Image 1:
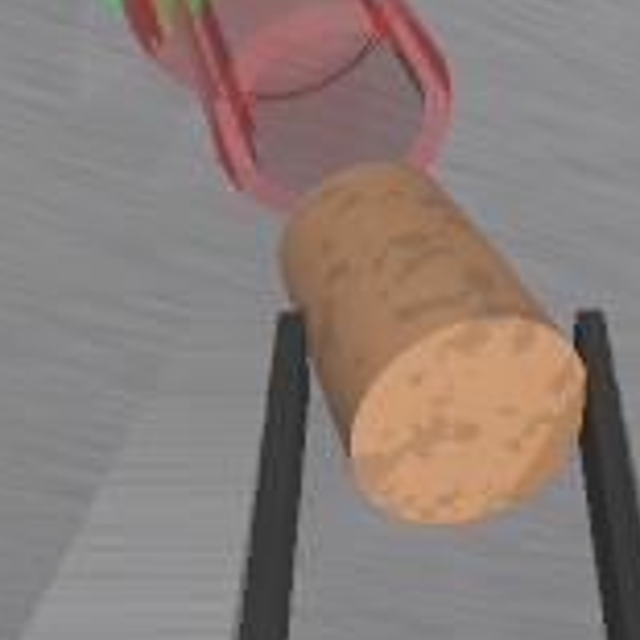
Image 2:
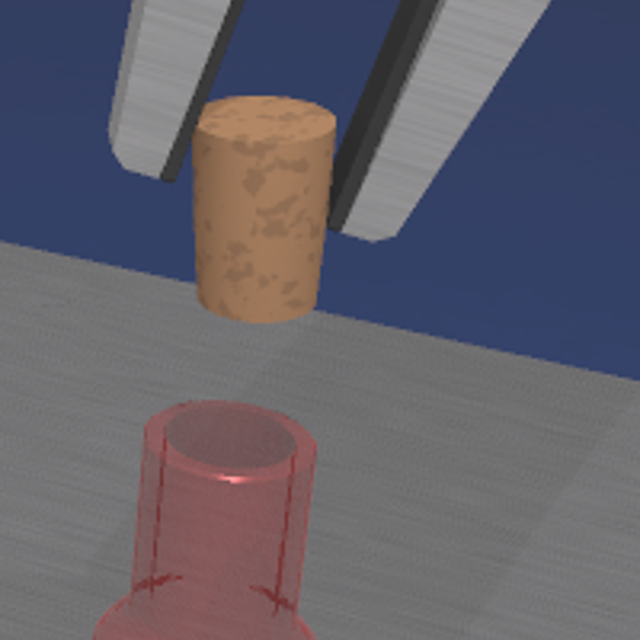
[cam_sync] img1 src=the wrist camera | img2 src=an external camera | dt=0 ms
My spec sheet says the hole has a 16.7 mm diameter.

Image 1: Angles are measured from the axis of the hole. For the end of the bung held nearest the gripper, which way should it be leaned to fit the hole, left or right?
left

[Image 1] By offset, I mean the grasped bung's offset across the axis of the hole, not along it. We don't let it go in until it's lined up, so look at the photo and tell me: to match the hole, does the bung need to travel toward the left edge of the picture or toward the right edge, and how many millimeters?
Toward the right edge, 2 mm

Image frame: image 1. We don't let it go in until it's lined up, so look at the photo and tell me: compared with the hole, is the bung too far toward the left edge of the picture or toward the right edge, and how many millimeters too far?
Toward the left edge, 2 mm

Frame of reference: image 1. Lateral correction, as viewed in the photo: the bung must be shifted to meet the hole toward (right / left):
Right
